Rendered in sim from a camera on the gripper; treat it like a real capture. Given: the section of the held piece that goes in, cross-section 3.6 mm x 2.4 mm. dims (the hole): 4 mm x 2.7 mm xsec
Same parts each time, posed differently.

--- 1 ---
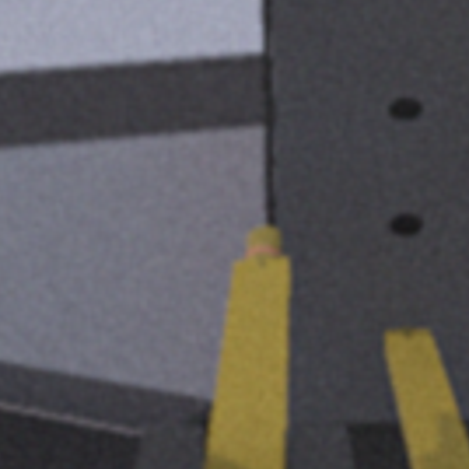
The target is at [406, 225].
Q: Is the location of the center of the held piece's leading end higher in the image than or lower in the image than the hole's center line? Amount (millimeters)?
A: higher, 5 mm

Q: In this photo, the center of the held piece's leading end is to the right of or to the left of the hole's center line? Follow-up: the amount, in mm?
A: left, 17 mm

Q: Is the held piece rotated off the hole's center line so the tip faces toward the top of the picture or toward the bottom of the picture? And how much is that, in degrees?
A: up, 3°

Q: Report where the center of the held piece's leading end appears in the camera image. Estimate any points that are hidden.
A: [264, 236]

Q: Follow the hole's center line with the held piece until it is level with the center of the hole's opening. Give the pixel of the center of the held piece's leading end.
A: [262, 183]

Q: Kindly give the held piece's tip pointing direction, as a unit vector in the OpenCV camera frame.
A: [0.03, -0.21, 0.98]

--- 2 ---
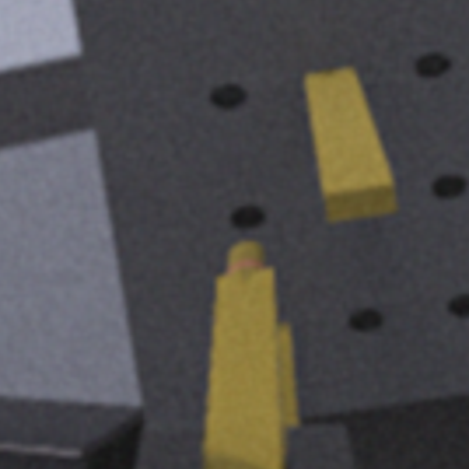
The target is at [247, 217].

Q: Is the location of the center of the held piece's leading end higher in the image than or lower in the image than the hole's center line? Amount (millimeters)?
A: 0 mm

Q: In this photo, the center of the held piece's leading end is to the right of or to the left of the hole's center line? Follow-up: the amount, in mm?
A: 0 mm

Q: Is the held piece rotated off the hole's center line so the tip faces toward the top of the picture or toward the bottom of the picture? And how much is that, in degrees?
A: 0°

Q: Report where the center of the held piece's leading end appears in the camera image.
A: [247, 252]

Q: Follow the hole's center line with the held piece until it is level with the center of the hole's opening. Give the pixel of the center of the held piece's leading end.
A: [247, 218]

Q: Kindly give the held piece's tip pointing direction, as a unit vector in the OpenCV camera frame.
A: [0.00, -0.18, 0.98]

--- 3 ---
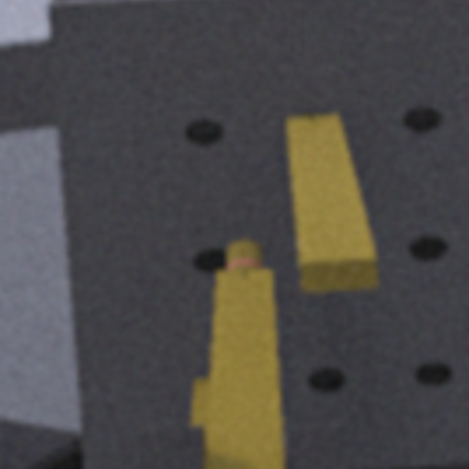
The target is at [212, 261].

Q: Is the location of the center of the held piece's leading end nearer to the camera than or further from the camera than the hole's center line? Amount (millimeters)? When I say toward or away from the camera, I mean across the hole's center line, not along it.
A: nearer, 2 mm

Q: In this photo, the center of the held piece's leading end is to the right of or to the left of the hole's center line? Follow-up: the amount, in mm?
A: right, 3 mm

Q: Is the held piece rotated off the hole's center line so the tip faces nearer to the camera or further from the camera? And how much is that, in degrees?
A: 0°

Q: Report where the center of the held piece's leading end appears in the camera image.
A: [244, 250]

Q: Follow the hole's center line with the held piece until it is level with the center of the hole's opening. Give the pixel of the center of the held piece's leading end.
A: [244, 244]

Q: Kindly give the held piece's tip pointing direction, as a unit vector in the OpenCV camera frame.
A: [0.00, -0.19, 0.98]

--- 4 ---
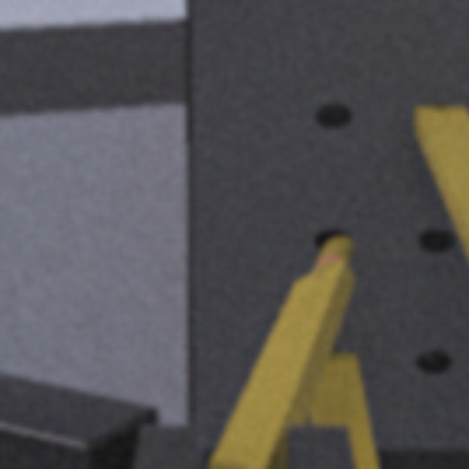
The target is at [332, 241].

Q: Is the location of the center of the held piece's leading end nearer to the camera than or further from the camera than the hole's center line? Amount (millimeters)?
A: nearer, 2 mm

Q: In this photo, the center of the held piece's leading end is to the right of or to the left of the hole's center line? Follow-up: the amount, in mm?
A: 0 mm

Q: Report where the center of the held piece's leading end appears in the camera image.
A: [338, 248]

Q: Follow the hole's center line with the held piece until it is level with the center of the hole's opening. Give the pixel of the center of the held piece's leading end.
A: [334, 223]

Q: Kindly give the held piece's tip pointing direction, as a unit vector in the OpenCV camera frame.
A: [0.16, -0.19, 0.97]

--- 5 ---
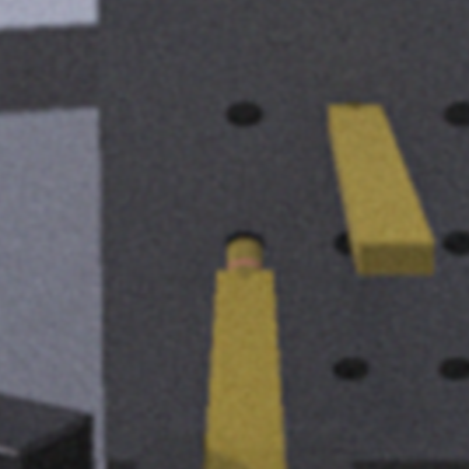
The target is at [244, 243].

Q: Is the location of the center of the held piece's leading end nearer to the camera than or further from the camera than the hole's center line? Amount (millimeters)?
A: 0 mm

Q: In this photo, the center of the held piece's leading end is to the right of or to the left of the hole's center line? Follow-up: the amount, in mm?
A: 0 mm

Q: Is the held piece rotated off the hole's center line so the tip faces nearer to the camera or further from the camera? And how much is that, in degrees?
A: 0°

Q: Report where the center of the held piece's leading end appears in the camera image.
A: [245, 250]

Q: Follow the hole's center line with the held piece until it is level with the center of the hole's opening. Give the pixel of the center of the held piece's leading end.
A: [244, 243]

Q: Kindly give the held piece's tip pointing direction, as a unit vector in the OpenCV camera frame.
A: [0.00, -0.19, 0.98]

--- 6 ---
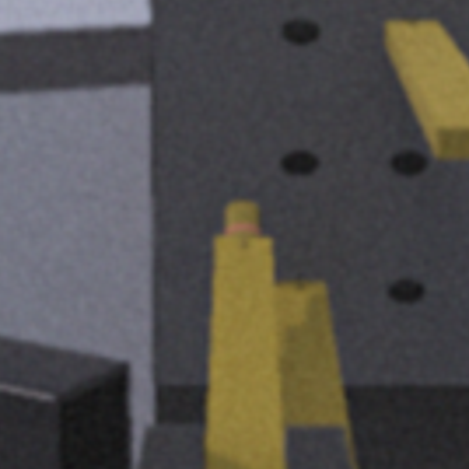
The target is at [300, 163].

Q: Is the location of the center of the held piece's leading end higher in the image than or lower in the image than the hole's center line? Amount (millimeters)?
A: lower, 4 mm

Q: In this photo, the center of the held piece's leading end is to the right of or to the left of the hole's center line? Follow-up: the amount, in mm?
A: left, 6 mm

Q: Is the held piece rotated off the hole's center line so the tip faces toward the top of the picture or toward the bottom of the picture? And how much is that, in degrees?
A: up, 5°

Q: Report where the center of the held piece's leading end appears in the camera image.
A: [242, 210]

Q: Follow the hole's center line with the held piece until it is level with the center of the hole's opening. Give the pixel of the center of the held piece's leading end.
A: [243, 204]

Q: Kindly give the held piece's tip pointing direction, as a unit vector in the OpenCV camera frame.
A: [0.00, -0.26, 0.97]

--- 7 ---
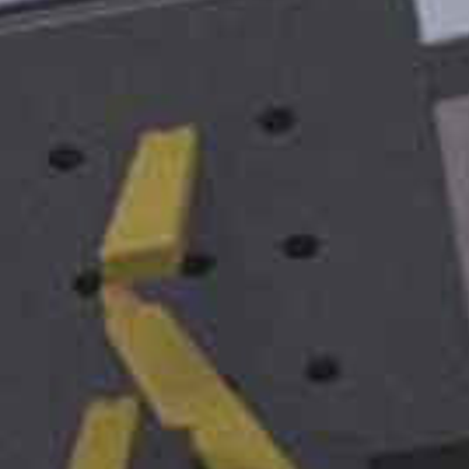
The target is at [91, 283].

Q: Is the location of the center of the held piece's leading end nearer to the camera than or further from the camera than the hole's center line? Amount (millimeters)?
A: nearer, 2 mm

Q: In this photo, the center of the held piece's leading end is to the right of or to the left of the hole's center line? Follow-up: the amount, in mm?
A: right, 3 mm

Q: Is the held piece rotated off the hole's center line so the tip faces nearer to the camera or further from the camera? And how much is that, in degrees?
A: further, 6°

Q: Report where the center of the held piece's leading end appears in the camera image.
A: [115, 291]

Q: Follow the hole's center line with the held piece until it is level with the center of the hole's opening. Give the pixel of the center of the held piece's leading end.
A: [119, 278]

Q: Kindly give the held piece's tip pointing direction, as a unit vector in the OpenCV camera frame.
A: [-0.22, -0.11, 0.97]

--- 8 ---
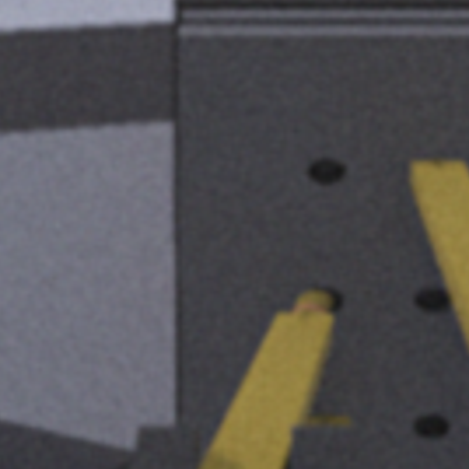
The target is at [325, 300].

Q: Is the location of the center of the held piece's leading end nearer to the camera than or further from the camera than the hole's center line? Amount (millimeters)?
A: 0 mm

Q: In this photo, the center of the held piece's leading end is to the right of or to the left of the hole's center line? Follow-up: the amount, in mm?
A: left, 1 mm

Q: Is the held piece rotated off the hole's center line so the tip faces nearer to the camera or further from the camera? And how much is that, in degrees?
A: further, 6°

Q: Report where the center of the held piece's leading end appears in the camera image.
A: [315, 301]

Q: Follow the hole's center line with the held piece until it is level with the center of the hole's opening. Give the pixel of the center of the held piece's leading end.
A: [315, 300]

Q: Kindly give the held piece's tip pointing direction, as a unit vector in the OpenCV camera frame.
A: [0.12, -0.09, 0.99]
